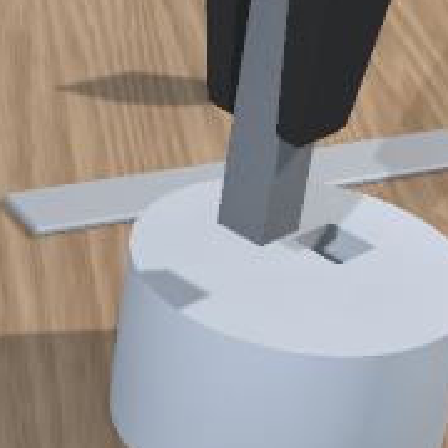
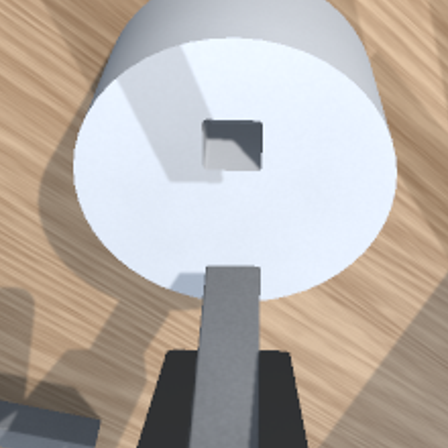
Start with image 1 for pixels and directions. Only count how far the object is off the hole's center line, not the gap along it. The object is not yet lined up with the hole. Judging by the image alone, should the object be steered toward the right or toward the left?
Toward the right
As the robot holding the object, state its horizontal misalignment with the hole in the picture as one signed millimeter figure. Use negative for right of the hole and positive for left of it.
+13.1 mm
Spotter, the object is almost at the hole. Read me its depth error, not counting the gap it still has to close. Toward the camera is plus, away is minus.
+19.2 mm
